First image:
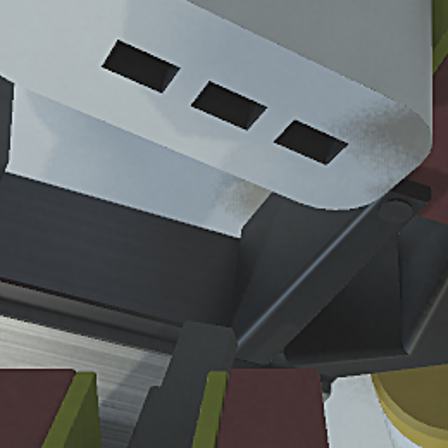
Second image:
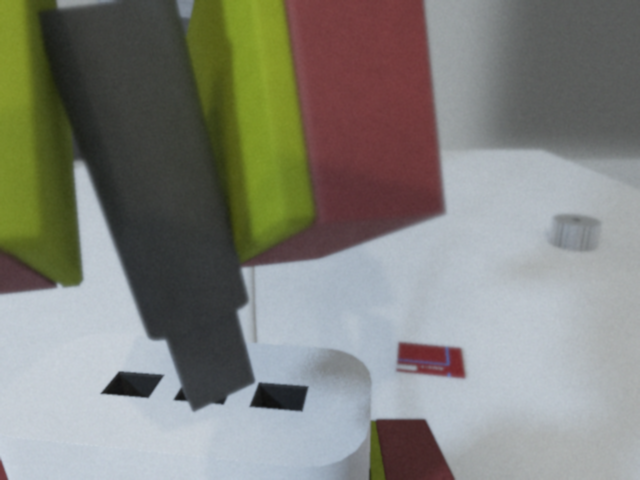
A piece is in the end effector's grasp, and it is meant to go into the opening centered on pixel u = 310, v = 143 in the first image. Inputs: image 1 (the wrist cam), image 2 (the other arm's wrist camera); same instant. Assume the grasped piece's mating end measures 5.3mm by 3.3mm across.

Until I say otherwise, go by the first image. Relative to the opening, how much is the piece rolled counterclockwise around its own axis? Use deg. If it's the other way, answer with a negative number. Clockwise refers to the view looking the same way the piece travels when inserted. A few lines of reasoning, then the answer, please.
Across its leading end, its midline runs from [188, 327] to [236, 335]
Matched to the opening, that would run from [190, 321] to [233, 342]
So it's rolled about 37° counterclockwise
Answer: 37
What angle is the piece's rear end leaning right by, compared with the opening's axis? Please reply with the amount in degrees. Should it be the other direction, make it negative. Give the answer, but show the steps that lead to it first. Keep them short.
Leading end at [212, 331]
10 mm back along its center line: [179, 428]
If it were straight, that would be at [192, 430]
The difference has a component of 14.0 px left
At about 10.42 px/mm, that's 14.0 / 10.42 = 1.3 mm
Its rear end leans asin(1.3 / 10) = 7° that way, so its leading end points right
Answer: -7
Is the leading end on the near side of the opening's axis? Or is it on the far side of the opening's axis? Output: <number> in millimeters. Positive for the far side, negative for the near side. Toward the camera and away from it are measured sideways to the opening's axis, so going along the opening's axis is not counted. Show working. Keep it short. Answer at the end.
The first image: leading end at [212, 331], opening at [310, 143]
The second image: leading end at [218, 386], opening at [279, 396]
Let g be the gap along the axis, d the offset away from the first image's camera, and s the offset to the right in the first image
s ≈ -7.0 mm
In the first image it looks 20.8 mm out along the axis: 0.79 g + 0.62 d + 0.03 s = 20.8
In the second image it looks 1.2 mm out along the axis: 0.76 g - 0.64 d + 0.09 s = 1.2
Solving: g = 14.9 mm, d = 14.9 mm
Answer: 14.9
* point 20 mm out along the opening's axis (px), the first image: [288, 321]
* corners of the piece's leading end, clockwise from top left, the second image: [182, 389], [241, 362], [256, 383], [192, 413]
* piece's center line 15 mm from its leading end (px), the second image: [167, 216]
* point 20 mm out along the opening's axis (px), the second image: [270, 248]
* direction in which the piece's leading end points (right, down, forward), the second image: [0.14, 0.90, 0.42]
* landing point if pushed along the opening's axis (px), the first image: [235, 211]
